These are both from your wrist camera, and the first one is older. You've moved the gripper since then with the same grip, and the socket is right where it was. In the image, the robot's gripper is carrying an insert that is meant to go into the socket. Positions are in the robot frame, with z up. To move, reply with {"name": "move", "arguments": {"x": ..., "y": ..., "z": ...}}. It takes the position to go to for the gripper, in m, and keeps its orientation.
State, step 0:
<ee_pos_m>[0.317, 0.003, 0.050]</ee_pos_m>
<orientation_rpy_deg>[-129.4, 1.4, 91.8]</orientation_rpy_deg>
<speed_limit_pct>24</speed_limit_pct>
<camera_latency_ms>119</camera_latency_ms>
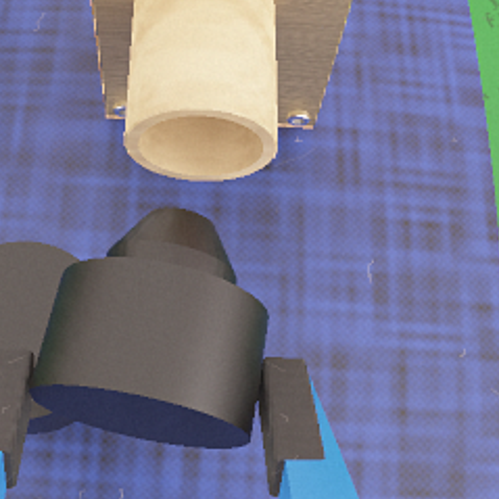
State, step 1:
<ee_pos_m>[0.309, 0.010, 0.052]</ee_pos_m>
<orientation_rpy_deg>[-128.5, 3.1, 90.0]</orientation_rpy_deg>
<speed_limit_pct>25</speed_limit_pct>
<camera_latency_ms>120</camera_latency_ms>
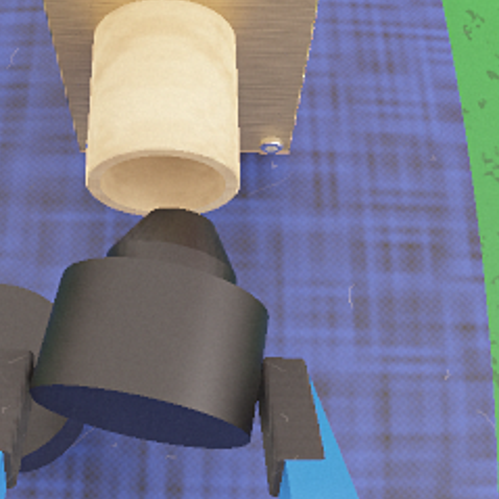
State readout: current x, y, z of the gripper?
[0.309, 0.010, 0.052]
